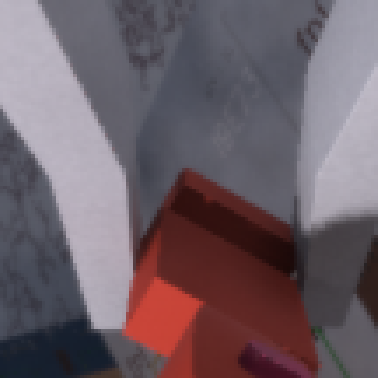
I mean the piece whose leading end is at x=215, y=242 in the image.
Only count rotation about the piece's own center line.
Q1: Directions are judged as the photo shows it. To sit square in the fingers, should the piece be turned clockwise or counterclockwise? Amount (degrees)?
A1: Counterclockwise, 30°
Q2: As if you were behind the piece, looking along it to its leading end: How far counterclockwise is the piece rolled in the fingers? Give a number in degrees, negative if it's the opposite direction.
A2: -30
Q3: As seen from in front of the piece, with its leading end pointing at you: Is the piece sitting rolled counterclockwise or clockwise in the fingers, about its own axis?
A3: Counterclockwise
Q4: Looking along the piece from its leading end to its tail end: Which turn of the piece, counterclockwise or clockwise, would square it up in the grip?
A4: Clockwise
